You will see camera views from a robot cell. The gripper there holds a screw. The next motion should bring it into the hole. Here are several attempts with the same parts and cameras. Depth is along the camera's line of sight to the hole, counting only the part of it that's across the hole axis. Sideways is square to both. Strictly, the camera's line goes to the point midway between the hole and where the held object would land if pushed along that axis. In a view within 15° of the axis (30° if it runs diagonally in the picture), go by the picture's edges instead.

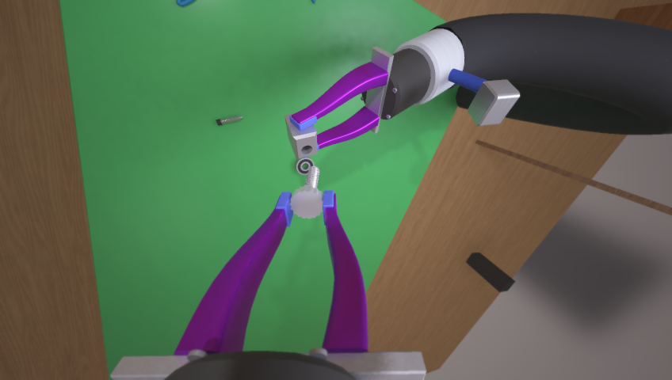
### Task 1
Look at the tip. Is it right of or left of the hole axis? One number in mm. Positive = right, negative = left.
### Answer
-1.4

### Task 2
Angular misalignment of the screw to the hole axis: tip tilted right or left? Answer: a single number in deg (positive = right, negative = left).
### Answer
+14

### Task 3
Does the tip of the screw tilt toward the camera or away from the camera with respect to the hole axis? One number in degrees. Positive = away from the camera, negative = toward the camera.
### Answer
+29
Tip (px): (313, 170)
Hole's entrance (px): (306, 149)

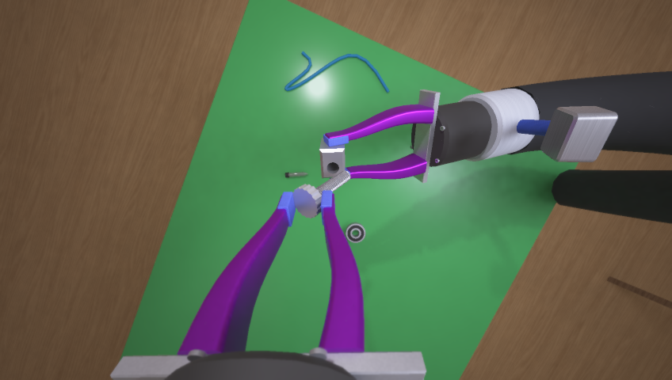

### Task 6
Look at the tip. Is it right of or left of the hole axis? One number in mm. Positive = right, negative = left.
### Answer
+11.5

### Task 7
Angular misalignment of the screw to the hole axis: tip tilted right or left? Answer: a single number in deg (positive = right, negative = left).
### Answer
+34

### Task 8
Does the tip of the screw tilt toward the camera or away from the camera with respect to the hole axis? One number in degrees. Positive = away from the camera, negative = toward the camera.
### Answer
+1
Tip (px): (345, 175)
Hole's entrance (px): (332, 168)

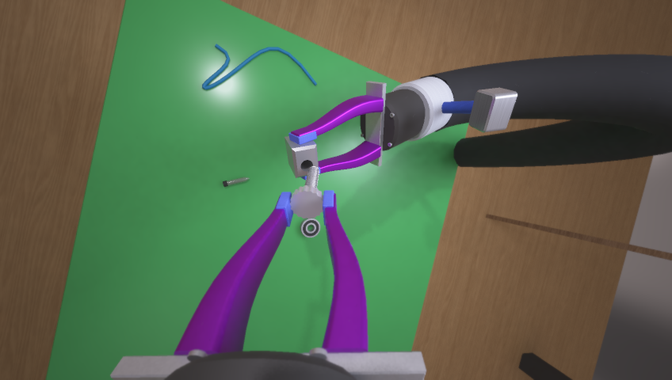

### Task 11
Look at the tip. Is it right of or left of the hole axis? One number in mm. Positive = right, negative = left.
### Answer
+4.7

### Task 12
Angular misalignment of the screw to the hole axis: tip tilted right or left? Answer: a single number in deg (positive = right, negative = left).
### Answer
+22
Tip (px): (313, 170)
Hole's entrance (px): (306, 165)

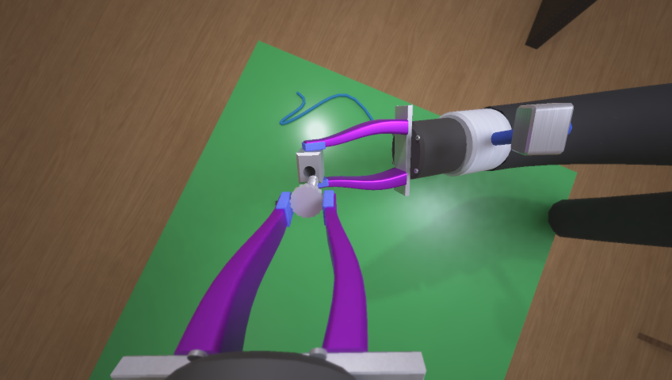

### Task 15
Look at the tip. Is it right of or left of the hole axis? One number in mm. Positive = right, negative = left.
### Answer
+6.2

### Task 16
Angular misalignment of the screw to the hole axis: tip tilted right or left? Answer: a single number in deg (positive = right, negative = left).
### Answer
-2
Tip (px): (313, 180)
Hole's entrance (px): (309, 172)

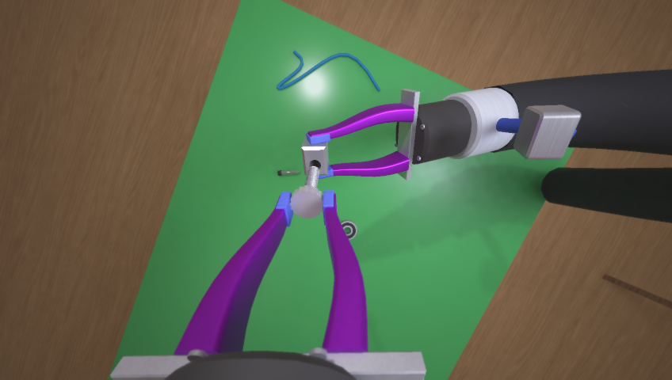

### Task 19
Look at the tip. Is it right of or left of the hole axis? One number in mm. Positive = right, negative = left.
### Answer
0.0

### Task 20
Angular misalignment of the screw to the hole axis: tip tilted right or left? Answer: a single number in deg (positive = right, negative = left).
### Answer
0

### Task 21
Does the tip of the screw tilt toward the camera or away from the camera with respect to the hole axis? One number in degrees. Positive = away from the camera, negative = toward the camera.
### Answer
0
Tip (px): (313, 170)
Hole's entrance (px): (314, 165)

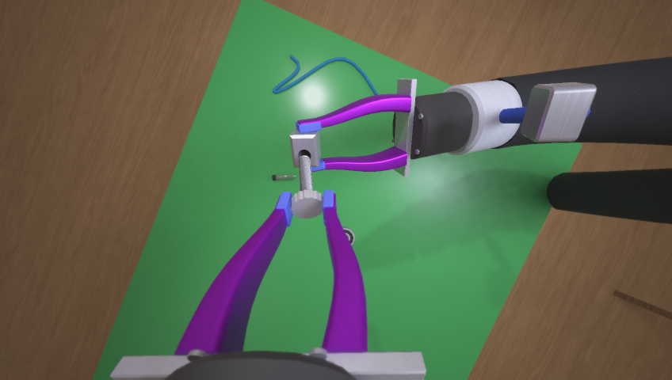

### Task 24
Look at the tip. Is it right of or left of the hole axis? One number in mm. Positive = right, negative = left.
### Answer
+1.1

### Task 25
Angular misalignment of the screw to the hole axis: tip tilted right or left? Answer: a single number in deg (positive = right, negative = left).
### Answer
-16

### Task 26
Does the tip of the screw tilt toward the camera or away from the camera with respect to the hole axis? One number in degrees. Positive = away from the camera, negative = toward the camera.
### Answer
-15
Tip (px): (304, 159)
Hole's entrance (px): (304, 155)

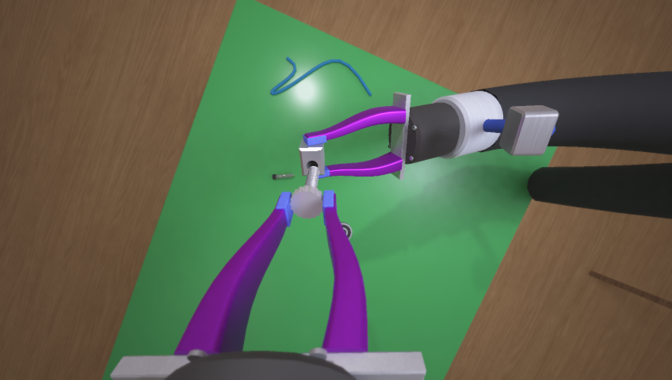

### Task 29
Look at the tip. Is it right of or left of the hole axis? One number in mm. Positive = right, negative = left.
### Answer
+2.0

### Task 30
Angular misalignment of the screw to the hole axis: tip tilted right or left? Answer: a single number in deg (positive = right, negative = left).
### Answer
+2

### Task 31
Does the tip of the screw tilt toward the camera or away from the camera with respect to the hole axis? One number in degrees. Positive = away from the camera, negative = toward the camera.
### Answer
-2
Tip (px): (313, 170)
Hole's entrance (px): (312, 166)
